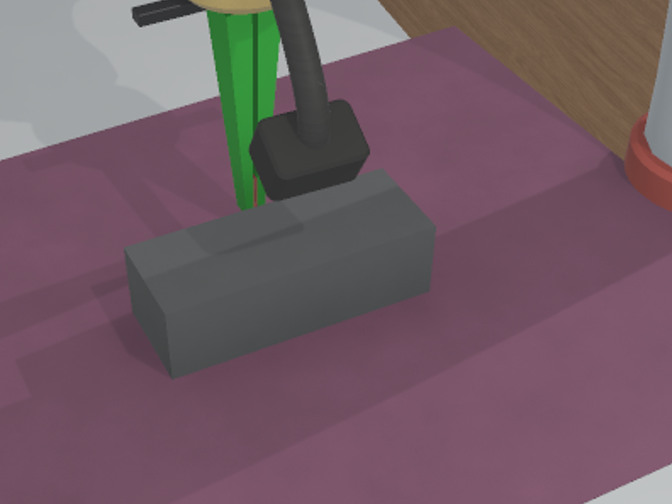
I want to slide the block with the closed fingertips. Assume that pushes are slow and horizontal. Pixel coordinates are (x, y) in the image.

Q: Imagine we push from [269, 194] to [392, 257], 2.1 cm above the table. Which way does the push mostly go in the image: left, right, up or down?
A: right

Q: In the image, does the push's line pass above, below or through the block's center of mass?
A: Above it

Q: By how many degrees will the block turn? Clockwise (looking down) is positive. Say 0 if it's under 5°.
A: 33
